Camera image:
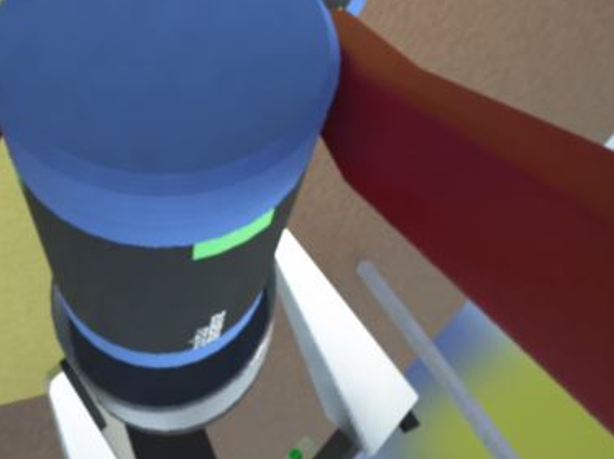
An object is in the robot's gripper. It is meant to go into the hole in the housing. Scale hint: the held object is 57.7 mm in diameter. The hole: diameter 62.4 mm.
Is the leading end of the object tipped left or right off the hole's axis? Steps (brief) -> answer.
Leading end at [162, 245]
50 mm back along its center line: [162, 150]
If it were straight, that would be at [143, 149]
The difference has a component of 18.4 px right
At about 4.73 px/mm, that's 18.4 / 4.73 = 3.9 mm
Its rear end leans asin(3.9 / 50) = 4° that way, so its leading end points left
Answer: Left
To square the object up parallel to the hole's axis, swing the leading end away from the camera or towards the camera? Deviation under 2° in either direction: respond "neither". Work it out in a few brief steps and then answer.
Leading end at [162, 245]
50 mm back along its center line: [162, 150]
If it were straight, that would be at [143, 149]
The difference has a component of 4.5 px towards the camera
At about 4.17 px/mm, that's 4.5 / 4.17 = 1.1 mm
Its rear end leans asin(1.1 / 50) = 1° that way, so its leading end points away from the camera
Answer: neither
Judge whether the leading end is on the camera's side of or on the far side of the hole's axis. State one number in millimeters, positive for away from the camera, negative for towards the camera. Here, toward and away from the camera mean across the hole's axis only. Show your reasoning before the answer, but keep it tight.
Leading end at [162, 245], hole at [163, 273]
Gap along the axis ≈ 13.1 mm
Pushed straight in, it lands at [165, 263]
Its miss has a component of 8.8 px away from the camera
Scale that way ≈ 3.6 px/mm
Offset = 8.8 / 3.6 = 2.4 mm
Answer: 2.4
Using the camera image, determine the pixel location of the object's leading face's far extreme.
[144, 158]
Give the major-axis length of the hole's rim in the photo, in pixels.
235 px
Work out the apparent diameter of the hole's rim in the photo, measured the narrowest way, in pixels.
215 px
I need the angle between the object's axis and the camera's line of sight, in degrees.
22°
